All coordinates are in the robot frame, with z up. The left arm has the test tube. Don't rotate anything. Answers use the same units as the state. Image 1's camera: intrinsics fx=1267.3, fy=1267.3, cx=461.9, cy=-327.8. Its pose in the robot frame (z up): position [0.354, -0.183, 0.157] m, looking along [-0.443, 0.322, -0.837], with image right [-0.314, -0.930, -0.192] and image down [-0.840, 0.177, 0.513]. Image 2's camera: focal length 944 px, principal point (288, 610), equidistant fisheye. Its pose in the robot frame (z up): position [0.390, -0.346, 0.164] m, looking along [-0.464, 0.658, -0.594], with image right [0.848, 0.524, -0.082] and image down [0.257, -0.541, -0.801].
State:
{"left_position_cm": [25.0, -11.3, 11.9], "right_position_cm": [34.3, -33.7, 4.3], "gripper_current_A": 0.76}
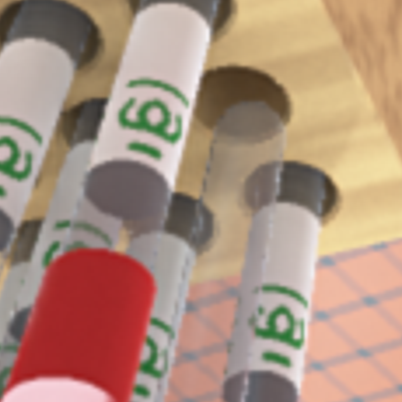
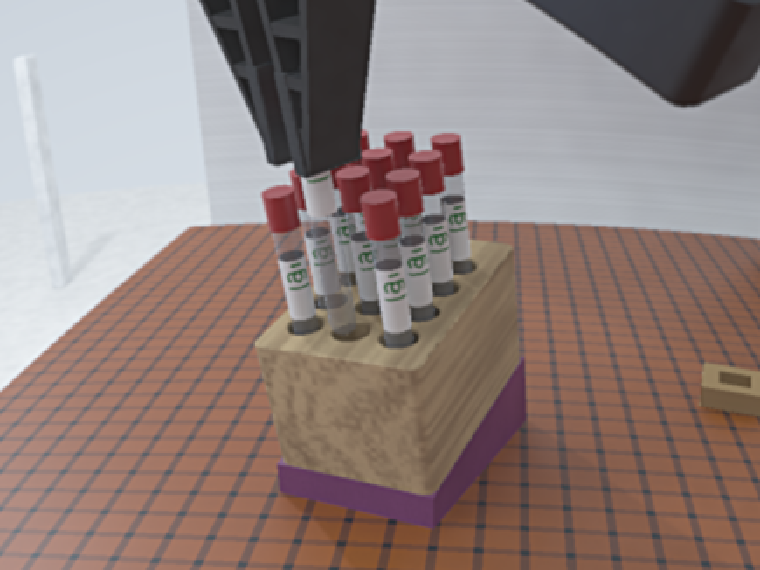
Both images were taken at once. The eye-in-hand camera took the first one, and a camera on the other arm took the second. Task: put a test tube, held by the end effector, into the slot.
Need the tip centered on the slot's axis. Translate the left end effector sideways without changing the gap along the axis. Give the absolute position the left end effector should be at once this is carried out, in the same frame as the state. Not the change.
[25.1, -11.1, 11.9]
